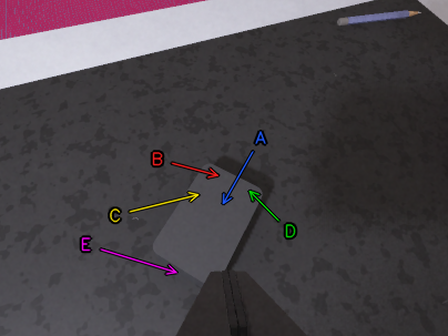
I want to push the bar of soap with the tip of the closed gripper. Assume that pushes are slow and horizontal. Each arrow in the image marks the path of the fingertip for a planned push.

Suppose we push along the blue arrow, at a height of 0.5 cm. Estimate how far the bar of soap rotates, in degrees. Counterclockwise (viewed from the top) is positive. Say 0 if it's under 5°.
0
